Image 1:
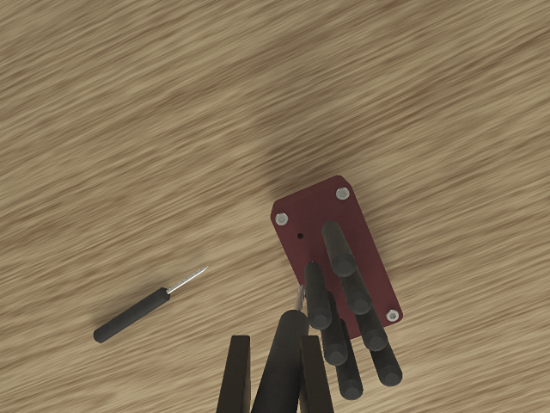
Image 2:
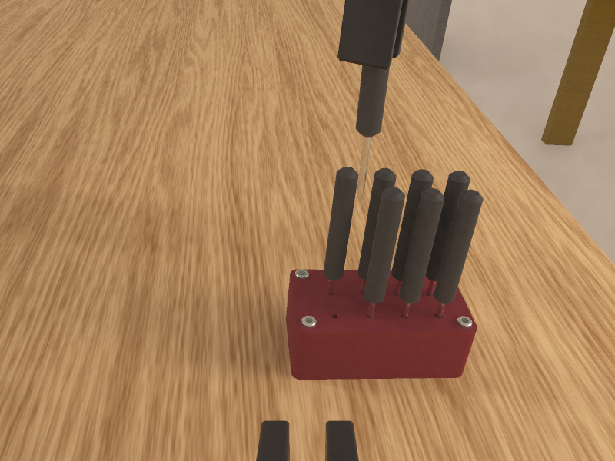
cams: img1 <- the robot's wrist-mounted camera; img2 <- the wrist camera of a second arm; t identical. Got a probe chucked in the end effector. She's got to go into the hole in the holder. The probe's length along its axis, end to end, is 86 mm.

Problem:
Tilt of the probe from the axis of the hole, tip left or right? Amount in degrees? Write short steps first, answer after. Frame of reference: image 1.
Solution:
Tip at (303, 284)
50 mm back along its center line: (287, 355)
If it were straight, that would be at (307, 358)
The difference has a component of 20.6 px left
At about 3.93 px/mm, that's 20.6 / 3.93 = 5.2 mm
Its tail end leans asin(5.2 / 50) = 6° that way, so its tip points right
=> 6° right
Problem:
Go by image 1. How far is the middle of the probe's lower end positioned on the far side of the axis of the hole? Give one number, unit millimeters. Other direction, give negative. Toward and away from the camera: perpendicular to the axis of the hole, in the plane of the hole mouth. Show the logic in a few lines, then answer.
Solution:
Image 1: tip at (303, 284), hole at (300, 236)
Image 2: tip at (359, 202), hole at (335, 315)
Let g be the gap along the axis, d the offset away from image 1's camera, and s the offset to the right in image 1
s ≈ -0.1 mm
In image 1 it looks 18.1 mm out along the axis: 0.26 g + 0.97 d = 18.1
In image 2 it looks 44.5 mm out along the axis: 0.76 g - 0.07 d + 0.65 s = 44.5
Solving: g = 58.9 mm, d = 2.9 mm
=> 2.9
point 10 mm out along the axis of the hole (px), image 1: (300, 241)
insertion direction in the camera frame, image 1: [0.04, -0.19, 0.98]
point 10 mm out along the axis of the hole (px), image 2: (337, 298)
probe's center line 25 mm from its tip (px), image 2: (366, 146)
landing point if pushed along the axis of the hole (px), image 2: (341, 317)
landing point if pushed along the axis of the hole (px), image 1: (300, 241)
